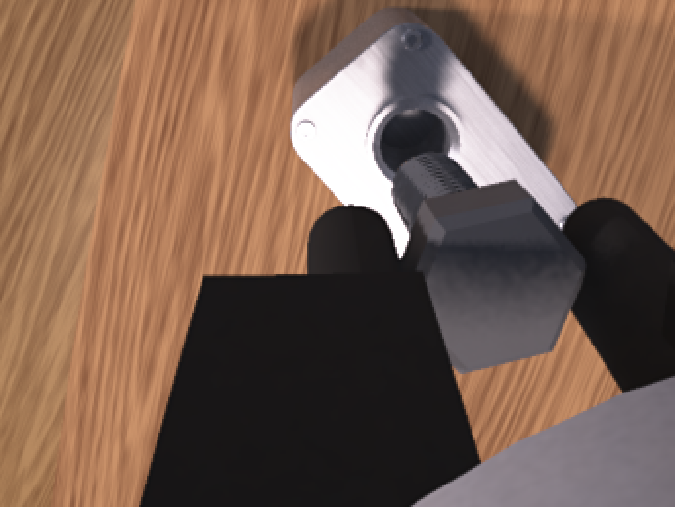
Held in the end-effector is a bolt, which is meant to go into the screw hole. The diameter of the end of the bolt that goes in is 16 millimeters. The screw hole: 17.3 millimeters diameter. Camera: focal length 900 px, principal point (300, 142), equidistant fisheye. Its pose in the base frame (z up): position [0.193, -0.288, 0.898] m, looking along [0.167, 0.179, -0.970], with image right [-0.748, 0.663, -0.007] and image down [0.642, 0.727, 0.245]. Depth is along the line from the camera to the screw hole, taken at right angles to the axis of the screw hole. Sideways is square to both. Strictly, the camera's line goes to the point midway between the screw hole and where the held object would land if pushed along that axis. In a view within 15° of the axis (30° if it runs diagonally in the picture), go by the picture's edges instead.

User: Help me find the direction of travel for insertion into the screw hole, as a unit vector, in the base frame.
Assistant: [0.00, 0.00, -1.00]

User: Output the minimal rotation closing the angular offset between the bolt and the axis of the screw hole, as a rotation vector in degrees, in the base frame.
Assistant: [1, 3, 0]

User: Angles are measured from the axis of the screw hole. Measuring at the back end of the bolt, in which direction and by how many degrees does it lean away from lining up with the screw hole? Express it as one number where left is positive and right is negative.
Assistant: -4°

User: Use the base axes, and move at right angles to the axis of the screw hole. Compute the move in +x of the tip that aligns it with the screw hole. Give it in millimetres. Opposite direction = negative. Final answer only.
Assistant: -1.2

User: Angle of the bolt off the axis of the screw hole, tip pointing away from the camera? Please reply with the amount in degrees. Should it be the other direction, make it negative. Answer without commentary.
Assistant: 0
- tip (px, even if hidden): (428, 189)
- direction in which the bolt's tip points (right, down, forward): [-0.05, -0.21, 0.98]
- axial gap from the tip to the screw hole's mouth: 34.3 mm
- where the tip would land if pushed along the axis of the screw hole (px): (410, 146)
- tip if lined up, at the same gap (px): (436, 188)
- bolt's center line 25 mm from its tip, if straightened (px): (447, 231)
